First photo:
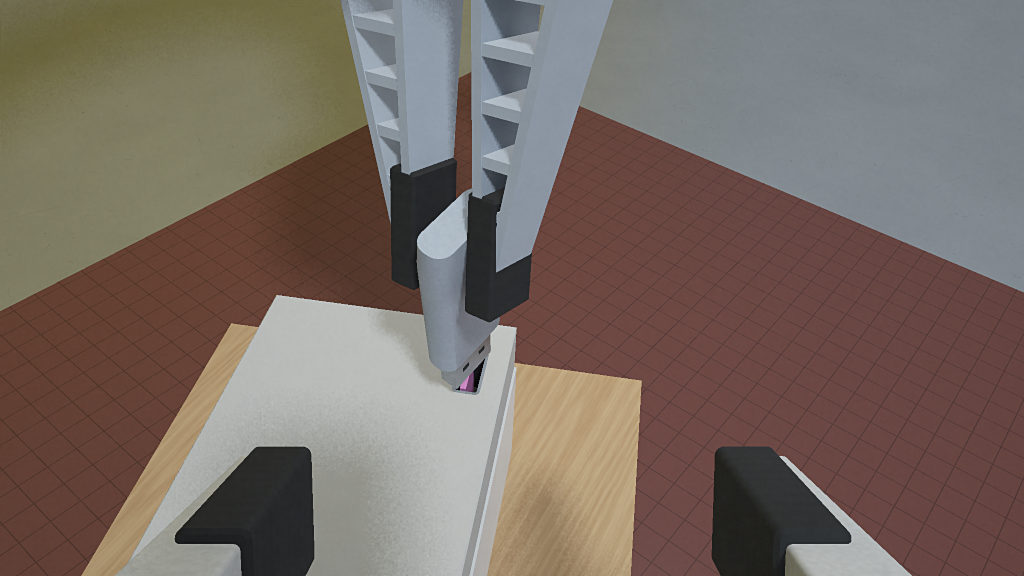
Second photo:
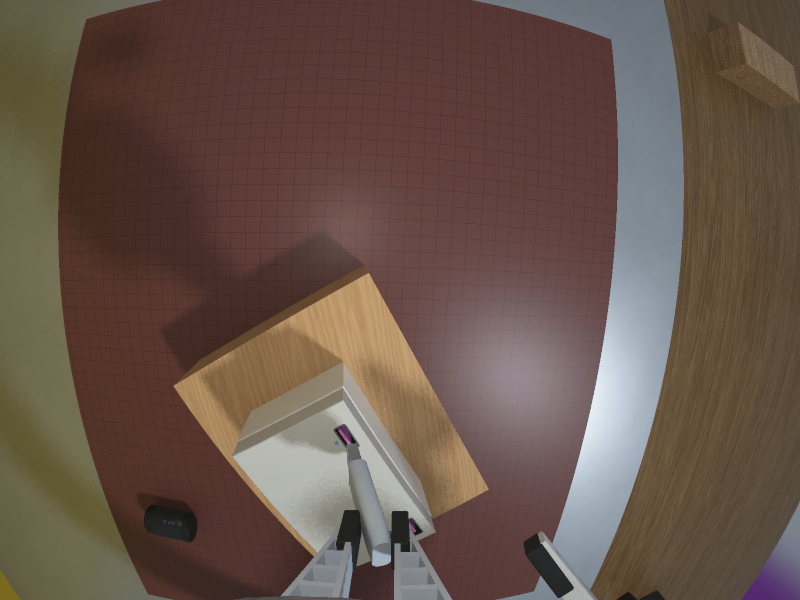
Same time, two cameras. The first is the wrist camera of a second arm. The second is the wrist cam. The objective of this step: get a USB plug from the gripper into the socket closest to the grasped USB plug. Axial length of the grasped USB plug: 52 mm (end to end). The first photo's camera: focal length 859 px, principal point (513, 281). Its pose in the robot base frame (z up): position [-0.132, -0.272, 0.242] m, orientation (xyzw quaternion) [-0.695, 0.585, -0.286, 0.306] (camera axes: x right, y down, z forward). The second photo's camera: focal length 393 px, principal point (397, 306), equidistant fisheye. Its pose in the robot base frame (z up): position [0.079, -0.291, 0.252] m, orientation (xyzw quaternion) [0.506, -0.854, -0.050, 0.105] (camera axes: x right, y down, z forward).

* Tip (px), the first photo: (466, 364)
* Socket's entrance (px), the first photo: (470, 371)
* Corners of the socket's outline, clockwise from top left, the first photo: (465, 350), (486, 353), (476, 393), (454, 389)
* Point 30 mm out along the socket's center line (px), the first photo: (471, 271)
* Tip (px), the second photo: (351, 452)
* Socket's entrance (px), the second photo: (346, 437)
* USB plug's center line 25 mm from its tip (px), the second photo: (364, 497)
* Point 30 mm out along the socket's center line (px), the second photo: (348, 477)
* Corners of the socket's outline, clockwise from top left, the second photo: (334, 429), (344, 424), (358, 445), (349, 450)
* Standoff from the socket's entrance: 6.5 mm
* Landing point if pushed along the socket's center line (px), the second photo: (351, 445)
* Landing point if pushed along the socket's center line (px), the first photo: (466, 385)
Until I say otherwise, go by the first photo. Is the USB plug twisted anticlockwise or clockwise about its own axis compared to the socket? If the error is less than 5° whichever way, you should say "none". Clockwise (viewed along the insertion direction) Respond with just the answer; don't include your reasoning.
Clockwise
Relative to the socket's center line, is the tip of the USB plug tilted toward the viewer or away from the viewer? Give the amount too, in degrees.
Away, 16.5°
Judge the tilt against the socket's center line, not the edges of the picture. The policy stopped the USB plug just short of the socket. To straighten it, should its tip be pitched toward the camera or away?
Its tip should be pitched toward the camera.
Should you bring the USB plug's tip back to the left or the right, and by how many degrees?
The left, 1.6°
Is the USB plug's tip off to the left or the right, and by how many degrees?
The right, 1.6°
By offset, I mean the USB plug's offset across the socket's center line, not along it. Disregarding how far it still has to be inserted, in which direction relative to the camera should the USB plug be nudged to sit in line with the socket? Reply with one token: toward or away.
away
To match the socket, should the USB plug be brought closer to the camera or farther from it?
Farther
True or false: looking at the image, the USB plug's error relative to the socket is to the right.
False
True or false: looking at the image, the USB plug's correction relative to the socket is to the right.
True
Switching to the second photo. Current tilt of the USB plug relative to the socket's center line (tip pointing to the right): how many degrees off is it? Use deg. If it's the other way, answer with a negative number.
-9.2
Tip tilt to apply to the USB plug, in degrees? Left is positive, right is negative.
-9.2°
